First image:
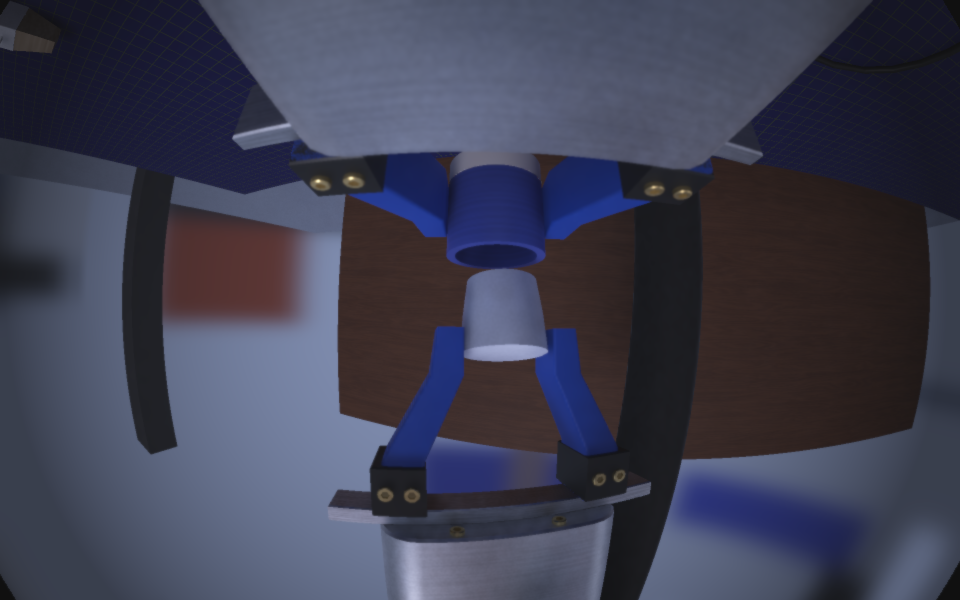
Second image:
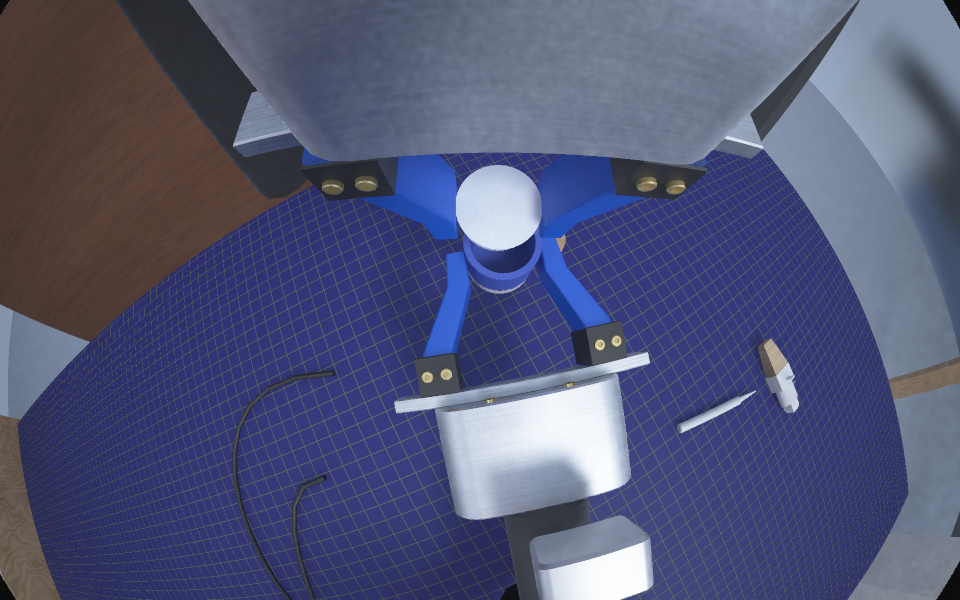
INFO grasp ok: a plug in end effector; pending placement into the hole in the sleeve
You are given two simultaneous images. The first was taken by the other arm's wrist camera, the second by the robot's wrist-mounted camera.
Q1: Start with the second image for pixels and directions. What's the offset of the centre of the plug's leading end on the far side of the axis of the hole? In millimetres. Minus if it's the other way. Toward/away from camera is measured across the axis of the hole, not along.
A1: 5.8

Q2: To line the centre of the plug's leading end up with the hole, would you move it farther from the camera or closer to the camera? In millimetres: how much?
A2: closer, 5.8 mm

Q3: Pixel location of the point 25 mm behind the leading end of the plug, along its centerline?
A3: [499, 206]

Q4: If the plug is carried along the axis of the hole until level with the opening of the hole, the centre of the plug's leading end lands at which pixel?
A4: [494, 226]

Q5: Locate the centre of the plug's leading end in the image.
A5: [494, 220]

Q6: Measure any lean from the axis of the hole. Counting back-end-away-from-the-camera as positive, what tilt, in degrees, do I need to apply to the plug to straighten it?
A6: 10 degrees

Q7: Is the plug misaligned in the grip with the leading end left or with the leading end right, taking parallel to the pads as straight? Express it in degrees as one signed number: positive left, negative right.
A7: 1

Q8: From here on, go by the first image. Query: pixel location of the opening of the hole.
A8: [495, 257]

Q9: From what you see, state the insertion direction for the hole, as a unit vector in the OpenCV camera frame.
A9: [0.01, -0.99, 0.17]

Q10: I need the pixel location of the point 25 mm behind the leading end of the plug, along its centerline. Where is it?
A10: [503, 351]

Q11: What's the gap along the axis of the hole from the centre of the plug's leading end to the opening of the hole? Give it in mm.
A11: 7.7 mm

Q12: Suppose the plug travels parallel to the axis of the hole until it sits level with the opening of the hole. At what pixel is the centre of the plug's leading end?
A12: [501, 262]

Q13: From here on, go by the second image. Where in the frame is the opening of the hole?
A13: [502, 240]

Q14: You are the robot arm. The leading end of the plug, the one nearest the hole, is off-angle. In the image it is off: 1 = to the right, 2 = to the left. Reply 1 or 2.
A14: 2

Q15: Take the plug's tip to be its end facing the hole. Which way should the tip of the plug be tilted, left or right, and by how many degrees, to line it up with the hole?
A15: Right, 3 degrees

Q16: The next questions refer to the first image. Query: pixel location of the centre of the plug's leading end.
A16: [501, 283]

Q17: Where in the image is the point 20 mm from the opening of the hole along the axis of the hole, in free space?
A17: [496, 314]

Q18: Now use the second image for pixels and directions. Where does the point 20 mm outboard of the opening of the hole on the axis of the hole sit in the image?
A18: [506, 224]

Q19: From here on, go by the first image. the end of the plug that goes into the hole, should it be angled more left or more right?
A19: right
